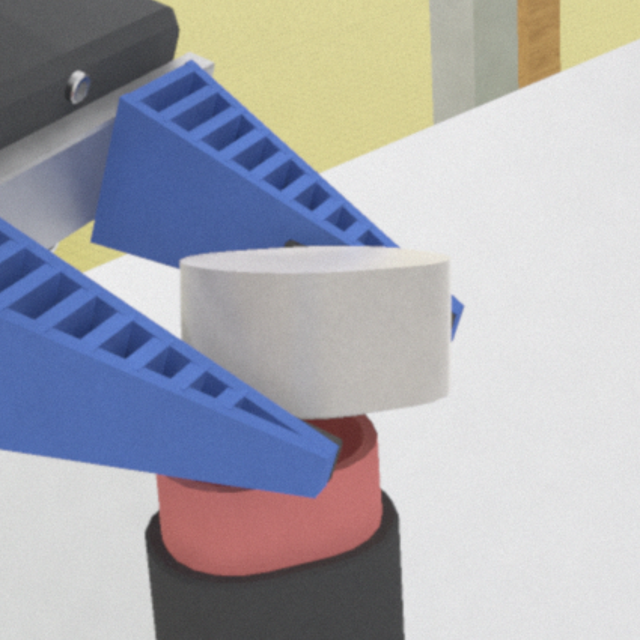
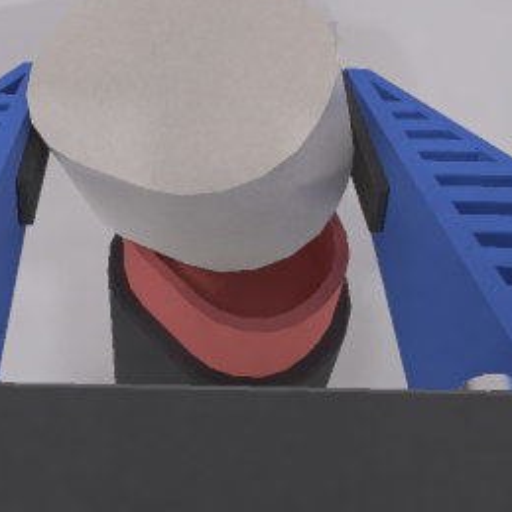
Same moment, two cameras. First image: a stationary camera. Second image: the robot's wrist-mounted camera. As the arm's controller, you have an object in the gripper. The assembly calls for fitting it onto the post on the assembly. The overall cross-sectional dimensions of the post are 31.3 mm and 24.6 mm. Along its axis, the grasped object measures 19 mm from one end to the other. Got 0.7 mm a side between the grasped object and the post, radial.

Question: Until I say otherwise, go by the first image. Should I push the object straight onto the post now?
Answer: Not yet. Swing the object's tail end 4 degrees left and 16 degrees toward the camera, pivoting on its leading end. Twist it 16 degrees clockwise, as seen from its tail end. Shift the object 7.6 mm left. Then guide it straight on.

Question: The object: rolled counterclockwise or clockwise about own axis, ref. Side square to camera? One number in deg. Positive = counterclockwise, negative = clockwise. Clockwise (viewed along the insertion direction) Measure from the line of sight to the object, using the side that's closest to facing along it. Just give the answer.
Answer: 35

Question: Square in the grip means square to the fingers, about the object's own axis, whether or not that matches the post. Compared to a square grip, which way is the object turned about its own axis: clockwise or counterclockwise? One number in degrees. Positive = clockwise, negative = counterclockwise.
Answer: 29

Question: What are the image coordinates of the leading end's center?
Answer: x=316, y=393

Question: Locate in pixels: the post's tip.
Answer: x=265, y=441

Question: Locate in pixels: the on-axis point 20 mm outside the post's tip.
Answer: x=255, y=311

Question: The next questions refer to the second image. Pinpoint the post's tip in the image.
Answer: x=234, y=225

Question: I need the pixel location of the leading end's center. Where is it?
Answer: x=211, y=152

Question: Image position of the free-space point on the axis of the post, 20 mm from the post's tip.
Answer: x=246, y=131

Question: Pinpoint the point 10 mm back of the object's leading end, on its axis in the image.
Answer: x=193, y=109

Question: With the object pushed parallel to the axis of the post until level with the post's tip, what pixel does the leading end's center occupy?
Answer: x=208, y=182

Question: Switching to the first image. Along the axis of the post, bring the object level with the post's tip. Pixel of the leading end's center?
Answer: x=319, y=438

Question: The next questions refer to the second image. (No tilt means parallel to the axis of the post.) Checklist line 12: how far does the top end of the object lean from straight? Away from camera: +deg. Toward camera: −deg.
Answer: -6°

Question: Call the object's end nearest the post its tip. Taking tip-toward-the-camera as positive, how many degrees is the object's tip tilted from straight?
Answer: -6 degrees
